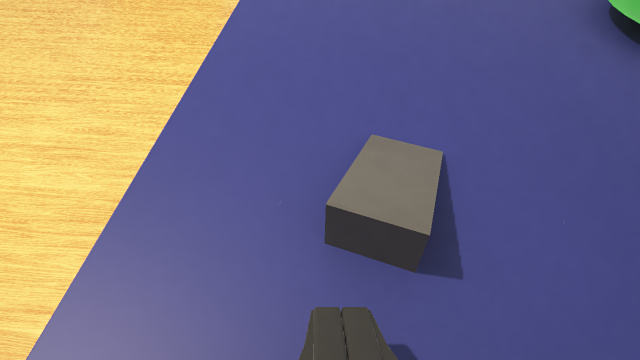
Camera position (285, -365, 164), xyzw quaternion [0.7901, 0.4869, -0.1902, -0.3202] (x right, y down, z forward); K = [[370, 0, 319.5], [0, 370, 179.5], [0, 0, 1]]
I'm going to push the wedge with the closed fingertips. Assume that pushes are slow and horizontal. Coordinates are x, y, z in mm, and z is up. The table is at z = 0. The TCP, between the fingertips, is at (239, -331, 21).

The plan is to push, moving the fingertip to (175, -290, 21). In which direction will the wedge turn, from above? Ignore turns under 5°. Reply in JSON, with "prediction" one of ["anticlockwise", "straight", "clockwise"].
{"prediction": "clockwise"}

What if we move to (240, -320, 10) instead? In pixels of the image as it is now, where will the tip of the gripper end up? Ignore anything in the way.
(361, 330)

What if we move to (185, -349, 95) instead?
(219, 107)
